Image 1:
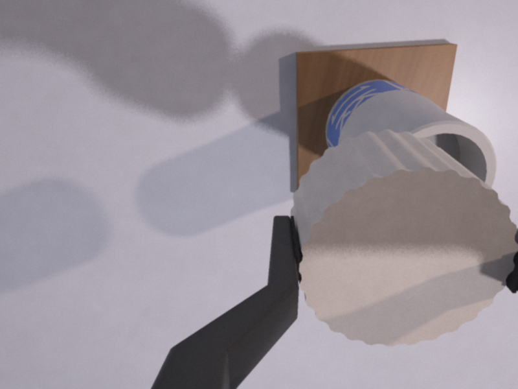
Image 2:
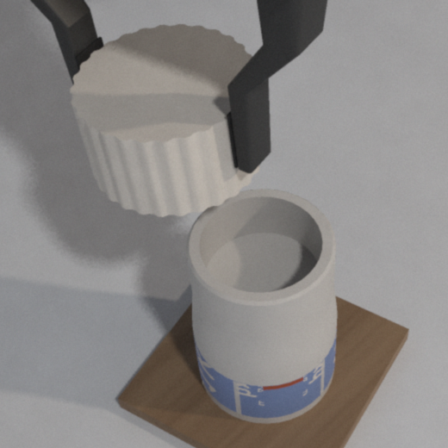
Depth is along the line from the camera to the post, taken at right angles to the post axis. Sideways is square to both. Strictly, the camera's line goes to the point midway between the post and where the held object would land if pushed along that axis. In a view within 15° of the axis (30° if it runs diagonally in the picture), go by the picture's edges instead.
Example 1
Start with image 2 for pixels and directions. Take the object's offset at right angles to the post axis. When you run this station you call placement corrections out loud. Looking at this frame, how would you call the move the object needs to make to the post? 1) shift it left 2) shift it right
2

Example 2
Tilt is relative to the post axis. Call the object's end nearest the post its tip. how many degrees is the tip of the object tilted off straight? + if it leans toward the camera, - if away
+3°

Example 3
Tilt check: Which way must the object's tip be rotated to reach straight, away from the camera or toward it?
The tip must be rotated 3° away from the camera.

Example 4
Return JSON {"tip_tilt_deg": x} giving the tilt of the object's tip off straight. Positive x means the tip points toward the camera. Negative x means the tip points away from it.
{"tip_tilt_deg": 3}

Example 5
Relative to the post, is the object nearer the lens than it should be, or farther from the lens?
Farther

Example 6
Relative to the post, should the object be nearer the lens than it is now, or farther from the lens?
Nearer

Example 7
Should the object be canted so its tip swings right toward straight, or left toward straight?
Left

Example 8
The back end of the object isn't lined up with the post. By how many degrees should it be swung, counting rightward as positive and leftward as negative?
+3°
